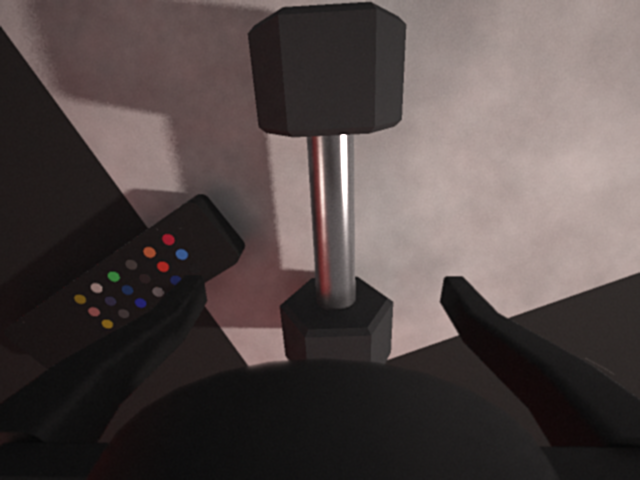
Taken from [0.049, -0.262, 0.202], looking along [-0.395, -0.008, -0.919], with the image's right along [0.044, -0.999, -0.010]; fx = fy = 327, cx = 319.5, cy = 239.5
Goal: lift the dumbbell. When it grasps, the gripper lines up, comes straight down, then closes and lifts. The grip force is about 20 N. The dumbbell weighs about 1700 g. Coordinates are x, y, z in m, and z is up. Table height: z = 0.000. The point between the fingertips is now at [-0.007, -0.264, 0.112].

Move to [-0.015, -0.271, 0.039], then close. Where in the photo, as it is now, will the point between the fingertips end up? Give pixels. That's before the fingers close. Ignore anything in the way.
[334, 230]

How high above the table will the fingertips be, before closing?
0.039 m

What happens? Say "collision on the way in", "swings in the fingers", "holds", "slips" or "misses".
slips
